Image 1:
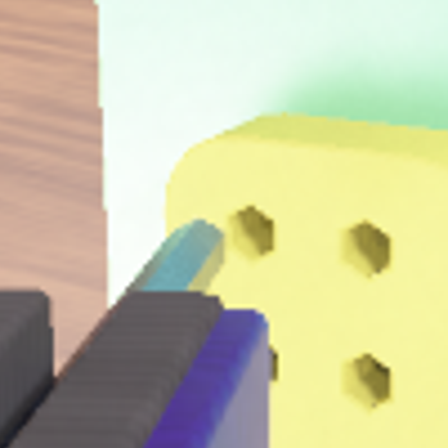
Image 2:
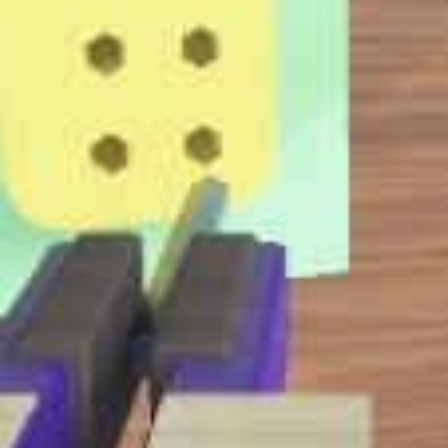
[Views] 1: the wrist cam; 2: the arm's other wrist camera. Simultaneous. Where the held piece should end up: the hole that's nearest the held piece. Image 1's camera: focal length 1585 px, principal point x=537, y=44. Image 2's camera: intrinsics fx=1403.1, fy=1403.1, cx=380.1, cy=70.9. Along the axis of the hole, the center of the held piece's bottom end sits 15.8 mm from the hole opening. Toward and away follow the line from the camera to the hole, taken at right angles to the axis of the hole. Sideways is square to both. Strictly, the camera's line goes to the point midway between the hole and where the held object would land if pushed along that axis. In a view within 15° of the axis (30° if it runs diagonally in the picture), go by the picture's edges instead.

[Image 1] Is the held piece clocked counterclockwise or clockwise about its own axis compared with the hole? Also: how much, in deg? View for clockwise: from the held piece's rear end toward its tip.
0°

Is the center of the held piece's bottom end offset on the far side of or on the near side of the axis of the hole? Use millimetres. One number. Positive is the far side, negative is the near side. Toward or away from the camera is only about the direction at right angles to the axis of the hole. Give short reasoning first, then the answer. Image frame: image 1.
Image 1: tip at x=200, y=244, hole at x=250, y=233
Image 2: tip at x=210, y=193, hole at x=204, y=146
Let g be the gap along the axis, d the offset away from image 1's camera, and s the offset downward in image 1
s ≈ -1.8 mm
In image 1 it looks 5.5 mm out along the axis: 0.58 g + 0.81 d + 0.01 s = 5.5
In image 2 it looks 4.8 mm across the axis (down is positive): -0.98 d - 0.18 s = 4.8
Solving: g = 15.9 mm, d = -4.6 mm
Final answer: -4.6

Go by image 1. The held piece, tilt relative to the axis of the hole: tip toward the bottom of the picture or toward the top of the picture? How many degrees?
9° up

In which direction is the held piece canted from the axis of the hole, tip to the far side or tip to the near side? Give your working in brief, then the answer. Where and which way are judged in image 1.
Tip at x=200, y=244
10 mm back along its center line: x=181, y=271
If it were straight, that would be at x=150, y=272
The difference has a component of 23.7 px to the near side
At about 7.4 px/mm, that's 23.7 / 7.4 = 3.2 mm
Its rear end leans asin(3.2 / 10) = 19° that way, so its tip points to the far side
Final answer: far side
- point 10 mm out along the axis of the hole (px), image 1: x=206, y=258
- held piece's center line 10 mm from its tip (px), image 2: x=203, y=214
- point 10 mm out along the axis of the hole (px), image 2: x=218, y=160
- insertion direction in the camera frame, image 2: [-0.35, -0.18, 0.92]
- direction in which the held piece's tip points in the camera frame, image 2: [0.00, -0.23, 0.97]
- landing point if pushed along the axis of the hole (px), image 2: x=188, y=170
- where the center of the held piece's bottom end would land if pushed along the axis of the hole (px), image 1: x=269, y=206

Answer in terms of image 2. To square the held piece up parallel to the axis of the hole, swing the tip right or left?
left
